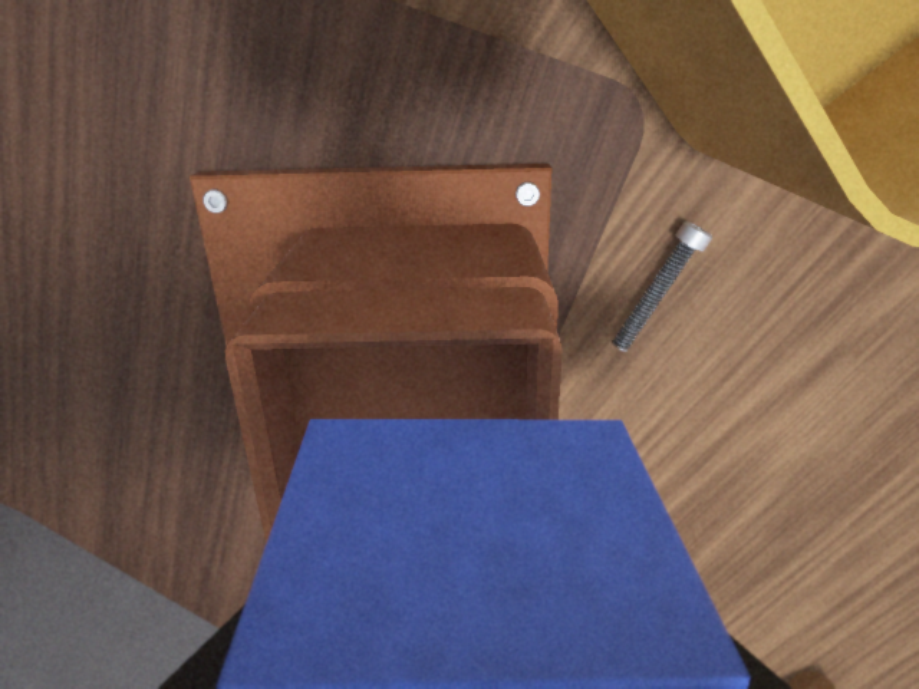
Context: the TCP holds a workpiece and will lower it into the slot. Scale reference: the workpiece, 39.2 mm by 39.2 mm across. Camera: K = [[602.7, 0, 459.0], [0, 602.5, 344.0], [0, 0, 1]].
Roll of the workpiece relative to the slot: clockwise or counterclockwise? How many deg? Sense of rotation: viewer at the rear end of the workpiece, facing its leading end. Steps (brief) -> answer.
Across its leading end, its midline runs from (322,536) to (601,534)
Matched to the slot, that would run from (323,541) to (602,530)
So it's rolled about 3° clockwise
Answer: Clockwise, 3 degrees

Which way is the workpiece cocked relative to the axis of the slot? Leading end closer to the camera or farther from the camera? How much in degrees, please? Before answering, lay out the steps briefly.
Leading end at (463,535)
20 mm back along its center line: (470,666)
If it were straight, that would be at (464,667)
The difference has a component of 1.2 px closer to the camera
At about 5.98 px/mm, that's 1.2 / 5.98 = 0.2 mm
Its rear end leans asin(0.2 / 20) = 1° that way, so its leading end points farther from the camera
Answer: Farther, 1 degree

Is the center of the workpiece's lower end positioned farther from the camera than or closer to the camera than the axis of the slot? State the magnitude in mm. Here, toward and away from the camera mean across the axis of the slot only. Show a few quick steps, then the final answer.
Leading end at (463,535), slot at (402,470)
Gap along the axis ≈ 20.6 mm
Pushed straight in, it lands at (462,448)
Its miss has a component of 26.0 px closer to the camera
Scale that way ≈ 4.69 px/mm
Offset = 26.0 / 4.69 = 5.5 mm
Answer: Closer, 5.5 mm

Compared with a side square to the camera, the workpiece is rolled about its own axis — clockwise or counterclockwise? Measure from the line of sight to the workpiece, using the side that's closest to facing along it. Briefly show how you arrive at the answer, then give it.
Across its leading end, its midline runs from (322,536) to (601,534)
Square to the camera, that would run from (323,543) to (602,528)
So it's rolled about 4° clockwise
Answer: Clockwise

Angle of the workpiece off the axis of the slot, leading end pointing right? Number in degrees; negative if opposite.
-2

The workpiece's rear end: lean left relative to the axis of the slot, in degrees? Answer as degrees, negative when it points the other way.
-2
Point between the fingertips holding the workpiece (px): (467,622)
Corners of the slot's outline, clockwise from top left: (246,355), (539,349), (531,565), (290,569)
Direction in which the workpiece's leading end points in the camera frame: [-0.03, -0.44, 0.90]
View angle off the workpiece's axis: 44 degrees
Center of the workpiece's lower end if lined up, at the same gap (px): (390,560)
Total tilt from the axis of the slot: 2 degrees
